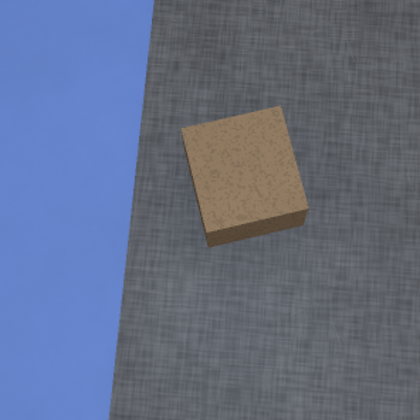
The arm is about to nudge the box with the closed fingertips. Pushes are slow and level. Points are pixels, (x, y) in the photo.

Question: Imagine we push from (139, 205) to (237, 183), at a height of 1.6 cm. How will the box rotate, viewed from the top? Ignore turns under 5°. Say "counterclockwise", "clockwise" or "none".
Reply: none
